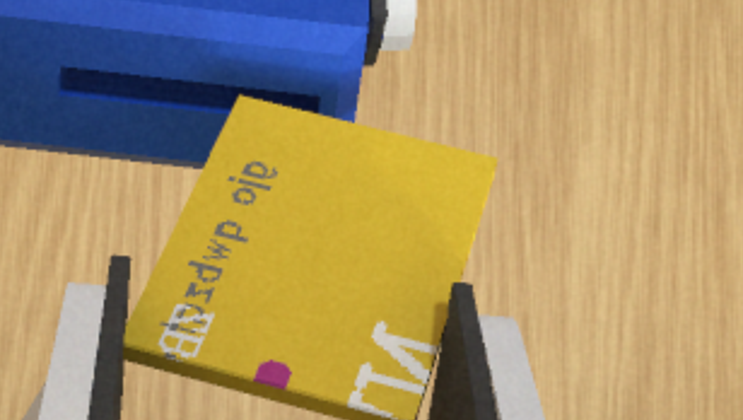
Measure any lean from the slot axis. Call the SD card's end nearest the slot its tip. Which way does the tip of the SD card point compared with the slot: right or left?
Right
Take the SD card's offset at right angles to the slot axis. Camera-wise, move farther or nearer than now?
Farther
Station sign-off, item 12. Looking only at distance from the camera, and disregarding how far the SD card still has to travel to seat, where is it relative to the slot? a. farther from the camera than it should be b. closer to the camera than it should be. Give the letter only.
b
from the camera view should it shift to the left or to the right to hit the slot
to the left
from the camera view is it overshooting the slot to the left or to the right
to the right
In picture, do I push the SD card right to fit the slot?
No
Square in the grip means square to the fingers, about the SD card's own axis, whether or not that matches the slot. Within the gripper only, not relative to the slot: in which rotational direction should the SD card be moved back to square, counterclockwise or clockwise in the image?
Clockwise
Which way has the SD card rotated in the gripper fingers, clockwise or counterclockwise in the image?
Counterclockwise
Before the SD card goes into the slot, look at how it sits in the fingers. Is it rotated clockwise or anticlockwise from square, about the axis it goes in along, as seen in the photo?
It's rotated anticlockwise from square.
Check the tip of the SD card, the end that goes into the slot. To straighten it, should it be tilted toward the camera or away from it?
Away from it
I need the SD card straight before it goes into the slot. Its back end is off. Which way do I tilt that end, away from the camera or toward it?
Toward the camera.
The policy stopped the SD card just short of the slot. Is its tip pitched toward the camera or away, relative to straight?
Its tip is pitched toward the camera.
